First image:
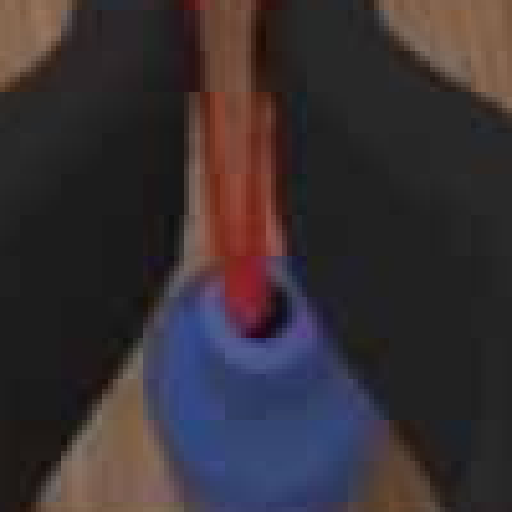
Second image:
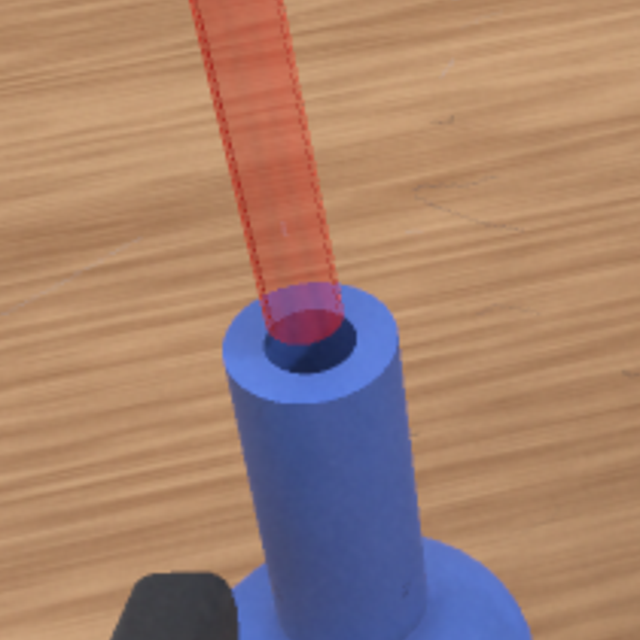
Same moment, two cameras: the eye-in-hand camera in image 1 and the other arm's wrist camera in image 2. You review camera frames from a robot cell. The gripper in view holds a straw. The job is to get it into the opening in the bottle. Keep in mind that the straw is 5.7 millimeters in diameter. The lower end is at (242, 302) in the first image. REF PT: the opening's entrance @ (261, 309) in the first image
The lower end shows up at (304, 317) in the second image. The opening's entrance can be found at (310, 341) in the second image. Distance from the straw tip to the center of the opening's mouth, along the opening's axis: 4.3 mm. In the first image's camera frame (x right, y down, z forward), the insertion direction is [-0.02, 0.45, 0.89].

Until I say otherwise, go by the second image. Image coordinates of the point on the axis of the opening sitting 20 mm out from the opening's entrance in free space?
(275, 127)
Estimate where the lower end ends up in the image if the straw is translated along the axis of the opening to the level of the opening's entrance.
(311, 359)
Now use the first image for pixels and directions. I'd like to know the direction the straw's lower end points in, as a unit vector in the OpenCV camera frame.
[-0.02, 0.49, 0.87]
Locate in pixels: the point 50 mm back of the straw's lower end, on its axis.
(234, 163)
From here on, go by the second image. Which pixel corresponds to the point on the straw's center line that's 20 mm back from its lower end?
(256, 94)
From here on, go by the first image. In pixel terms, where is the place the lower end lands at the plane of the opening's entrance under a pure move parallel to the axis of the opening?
(243, 310)
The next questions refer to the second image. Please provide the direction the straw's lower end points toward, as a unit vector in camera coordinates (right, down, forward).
[0.07, 0.70, 0.71]
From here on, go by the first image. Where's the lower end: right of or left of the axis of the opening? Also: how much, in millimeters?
Left, 2 mm
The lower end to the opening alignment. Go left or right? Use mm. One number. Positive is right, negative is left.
2
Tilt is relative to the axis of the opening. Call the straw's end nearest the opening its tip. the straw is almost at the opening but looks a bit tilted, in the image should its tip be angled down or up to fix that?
its tip should be angled up.
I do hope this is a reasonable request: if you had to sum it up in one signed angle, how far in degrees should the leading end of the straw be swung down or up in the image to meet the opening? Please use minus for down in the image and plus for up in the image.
+2°
